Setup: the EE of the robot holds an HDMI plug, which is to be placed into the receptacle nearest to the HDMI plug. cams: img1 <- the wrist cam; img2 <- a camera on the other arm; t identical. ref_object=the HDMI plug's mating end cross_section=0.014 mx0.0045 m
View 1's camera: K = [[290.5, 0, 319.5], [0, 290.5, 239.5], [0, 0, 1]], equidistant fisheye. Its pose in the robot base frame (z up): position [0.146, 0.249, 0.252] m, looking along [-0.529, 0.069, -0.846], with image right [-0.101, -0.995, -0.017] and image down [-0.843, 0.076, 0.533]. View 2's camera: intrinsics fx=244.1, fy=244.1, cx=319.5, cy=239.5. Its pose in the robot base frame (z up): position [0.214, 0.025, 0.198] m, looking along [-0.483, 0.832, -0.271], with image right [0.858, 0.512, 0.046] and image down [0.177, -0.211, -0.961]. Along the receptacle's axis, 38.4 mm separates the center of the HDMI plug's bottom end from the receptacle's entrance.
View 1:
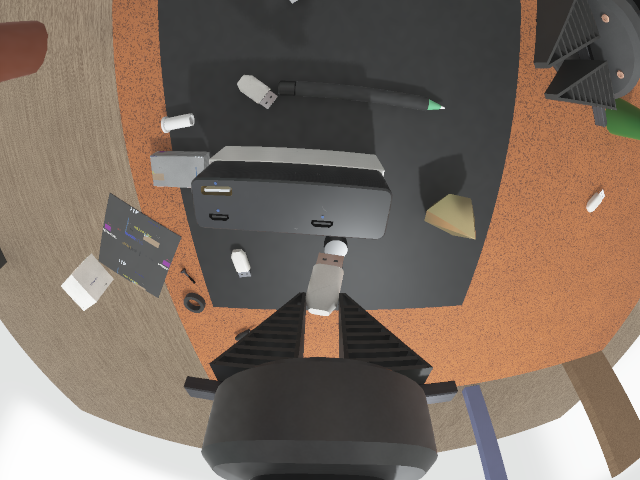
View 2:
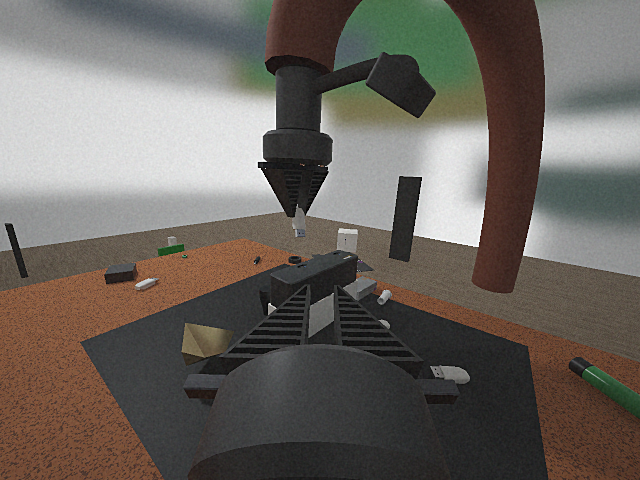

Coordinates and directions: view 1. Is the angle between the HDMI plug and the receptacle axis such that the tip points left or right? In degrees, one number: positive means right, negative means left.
11
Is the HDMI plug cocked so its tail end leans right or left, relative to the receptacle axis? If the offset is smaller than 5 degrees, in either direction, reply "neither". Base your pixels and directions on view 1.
Left
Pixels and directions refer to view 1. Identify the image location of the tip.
(331, 256)
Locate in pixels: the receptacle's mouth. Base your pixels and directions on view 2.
(301, 265)
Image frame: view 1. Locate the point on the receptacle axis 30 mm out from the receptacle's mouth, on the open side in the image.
(321, 249)
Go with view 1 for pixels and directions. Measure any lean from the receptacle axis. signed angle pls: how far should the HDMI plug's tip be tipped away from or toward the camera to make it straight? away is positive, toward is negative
+18°
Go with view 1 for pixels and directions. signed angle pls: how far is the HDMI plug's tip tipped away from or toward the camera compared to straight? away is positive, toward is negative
-18°
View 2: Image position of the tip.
(300, 237)
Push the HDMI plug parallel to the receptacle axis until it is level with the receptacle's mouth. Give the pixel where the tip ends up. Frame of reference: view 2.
(299, 267)
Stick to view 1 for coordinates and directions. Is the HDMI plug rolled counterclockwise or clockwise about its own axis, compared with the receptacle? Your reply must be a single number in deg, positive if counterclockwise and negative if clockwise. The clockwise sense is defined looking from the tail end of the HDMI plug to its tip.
4
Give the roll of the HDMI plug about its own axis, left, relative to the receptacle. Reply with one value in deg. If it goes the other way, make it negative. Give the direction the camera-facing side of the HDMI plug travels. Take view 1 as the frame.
4
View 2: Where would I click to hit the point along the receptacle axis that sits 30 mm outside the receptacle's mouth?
(302, 242)
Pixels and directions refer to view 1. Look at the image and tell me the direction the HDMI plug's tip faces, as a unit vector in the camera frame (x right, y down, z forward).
[0.20, -0.76, 0.62]
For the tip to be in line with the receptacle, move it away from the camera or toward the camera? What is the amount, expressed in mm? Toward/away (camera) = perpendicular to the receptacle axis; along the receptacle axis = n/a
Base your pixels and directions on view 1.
Away, 0.8 mm
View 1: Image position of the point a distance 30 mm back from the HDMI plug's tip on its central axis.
(320, 304)
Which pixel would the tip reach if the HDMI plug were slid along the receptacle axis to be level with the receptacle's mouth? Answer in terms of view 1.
(330, 222)
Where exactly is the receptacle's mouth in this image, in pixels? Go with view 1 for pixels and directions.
(322, 223)
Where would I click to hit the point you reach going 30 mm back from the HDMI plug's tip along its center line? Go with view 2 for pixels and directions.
(297, 212)
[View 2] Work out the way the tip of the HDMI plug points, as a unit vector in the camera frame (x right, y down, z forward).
[0.09, 0.99, -0.06]
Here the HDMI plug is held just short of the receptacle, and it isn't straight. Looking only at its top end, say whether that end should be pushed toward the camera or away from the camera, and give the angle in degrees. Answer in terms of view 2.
Toward the camera, 20°
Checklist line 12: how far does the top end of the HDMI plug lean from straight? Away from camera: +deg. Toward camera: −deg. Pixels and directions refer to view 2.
20°
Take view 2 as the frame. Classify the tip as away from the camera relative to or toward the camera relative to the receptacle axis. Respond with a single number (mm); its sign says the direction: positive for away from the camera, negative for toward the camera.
-4.9
